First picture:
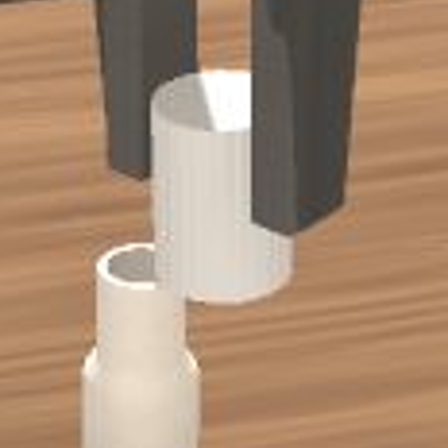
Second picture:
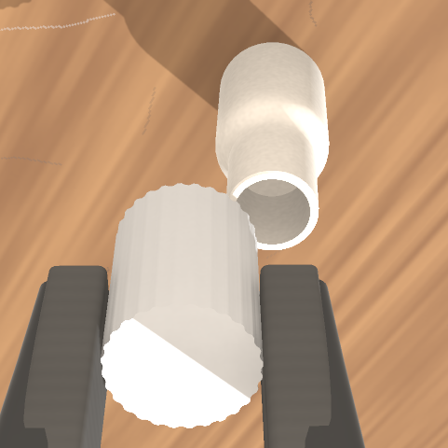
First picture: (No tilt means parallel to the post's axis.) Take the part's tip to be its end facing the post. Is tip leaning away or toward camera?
toward
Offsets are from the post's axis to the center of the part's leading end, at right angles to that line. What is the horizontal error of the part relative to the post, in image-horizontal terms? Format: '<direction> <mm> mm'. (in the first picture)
right 12 mm
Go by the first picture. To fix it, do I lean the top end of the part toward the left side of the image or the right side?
Right side
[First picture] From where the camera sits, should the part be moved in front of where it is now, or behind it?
behind
